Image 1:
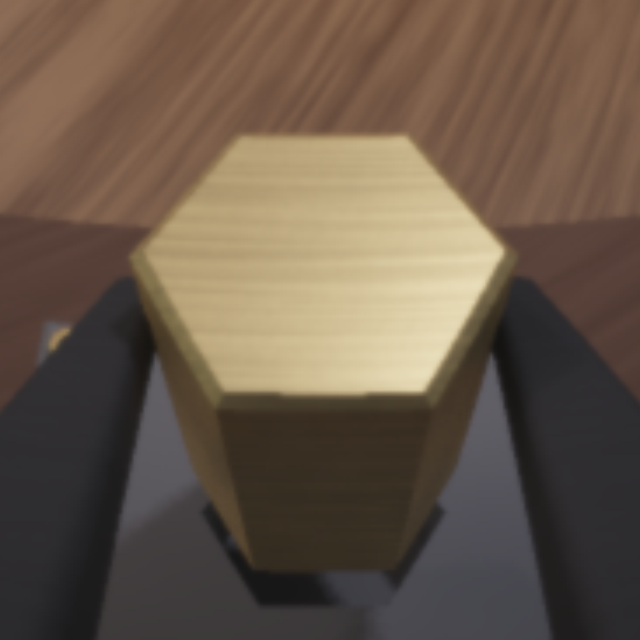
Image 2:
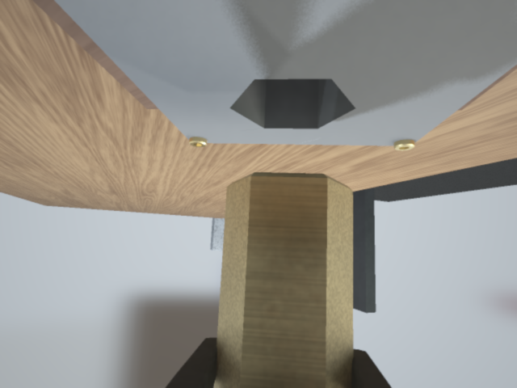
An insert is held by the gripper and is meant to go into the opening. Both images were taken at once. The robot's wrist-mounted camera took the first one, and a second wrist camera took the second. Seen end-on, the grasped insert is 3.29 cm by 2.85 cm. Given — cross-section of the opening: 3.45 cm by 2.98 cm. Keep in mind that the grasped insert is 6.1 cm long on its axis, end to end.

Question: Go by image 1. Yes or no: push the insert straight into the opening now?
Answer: Yes. It's lined up and straight, so slide it straight in.
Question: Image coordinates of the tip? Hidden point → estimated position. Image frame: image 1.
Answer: (324, 474)
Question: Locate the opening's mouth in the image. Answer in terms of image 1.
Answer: (323, 515)
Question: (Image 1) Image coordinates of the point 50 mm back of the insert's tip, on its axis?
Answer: (323, 311)
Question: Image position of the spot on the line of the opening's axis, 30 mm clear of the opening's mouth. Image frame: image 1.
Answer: (323, 452)
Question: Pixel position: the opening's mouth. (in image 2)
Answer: (291, 108)
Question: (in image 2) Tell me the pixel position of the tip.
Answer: (288, 184)
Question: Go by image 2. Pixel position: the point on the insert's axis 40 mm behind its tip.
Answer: (283, 346)
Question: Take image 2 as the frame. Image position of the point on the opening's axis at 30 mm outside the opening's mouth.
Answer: (288, 217)
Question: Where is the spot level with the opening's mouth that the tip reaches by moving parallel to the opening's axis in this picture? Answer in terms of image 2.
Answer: (290, 107)
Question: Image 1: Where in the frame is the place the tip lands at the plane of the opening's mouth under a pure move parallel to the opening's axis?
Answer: (324, 516)
